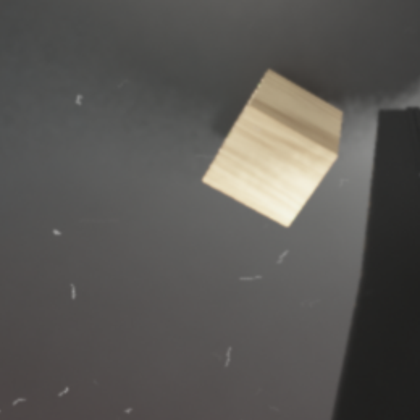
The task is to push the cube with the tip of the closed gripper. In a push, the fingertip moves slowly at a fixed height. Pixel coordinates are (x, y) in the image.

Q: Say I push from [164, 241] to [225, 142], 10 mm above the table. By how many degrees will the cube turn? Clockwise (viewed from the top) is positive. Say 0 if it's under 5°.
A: 27
